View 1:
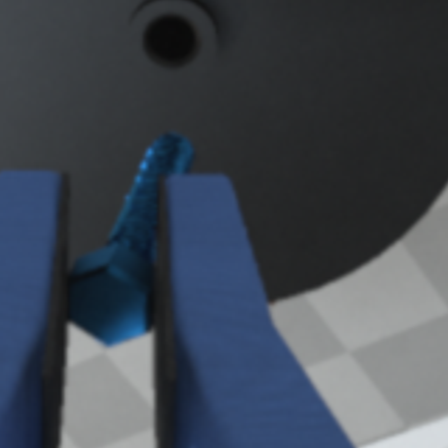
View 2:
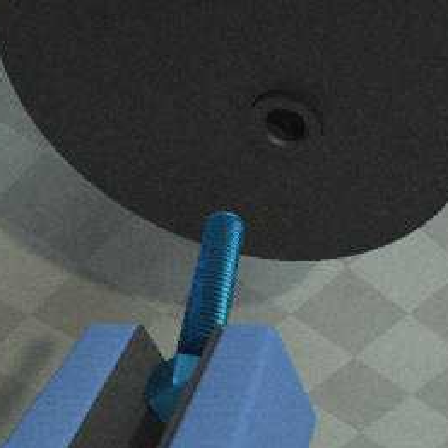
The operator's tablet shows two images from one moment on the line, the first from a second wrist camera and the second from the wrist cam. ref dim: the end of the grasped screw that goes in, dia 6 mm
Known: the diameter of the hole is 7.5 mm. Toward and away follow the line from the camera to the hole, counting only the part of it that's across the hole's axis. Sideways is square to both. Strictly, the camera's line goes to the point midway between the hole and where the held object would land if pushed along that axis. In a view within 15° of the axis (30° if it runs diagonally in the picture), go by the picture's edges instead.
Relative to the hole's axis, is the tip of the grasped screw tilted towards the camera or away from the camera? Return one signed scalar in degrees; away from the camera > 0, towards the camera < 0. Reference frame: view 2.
4
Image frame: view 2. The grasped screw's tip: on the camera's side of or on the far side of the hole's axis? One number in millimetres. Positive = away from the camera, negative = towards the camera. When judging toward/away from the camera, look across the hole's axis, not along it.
-1
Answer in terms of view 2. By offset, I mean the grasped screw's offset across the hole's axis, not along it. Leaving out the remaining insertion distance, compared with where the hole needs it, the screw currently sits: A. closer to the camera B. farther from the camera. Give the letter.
A
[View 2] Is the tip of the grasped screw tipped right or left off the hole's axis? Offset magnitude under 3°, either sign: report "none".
left
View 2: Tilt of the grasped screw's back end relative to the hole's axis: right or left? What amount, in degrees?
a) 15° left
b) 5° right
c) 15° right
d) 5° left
b
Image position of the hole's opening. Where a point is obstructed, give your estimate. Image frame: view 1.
(171, 41)
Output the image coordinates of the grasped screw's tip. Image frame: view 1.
(173, 152)
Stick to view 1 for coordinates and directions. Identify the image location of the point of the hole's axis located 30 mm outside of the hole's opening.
(157, 120)
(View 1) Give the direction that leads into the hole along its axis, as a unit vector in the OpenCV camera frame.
[0.13, -0.43, 0.90]
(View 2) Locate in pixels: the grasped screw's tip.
(226, 224)
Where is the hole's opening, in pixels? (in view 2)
(285, 128)
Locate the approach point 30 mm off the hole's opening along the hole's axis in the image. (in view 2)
(251, 222)
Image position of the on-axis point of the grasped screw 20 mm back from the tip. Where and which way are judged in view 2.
(208, 306)
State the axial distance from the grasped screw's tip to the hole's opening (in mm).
34
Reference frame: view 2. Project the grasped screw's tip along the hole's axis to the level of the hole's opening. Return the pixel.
(267, 116)
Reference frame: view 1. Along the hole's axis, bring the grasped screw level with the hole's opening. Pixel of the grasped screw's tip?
(187, 58)
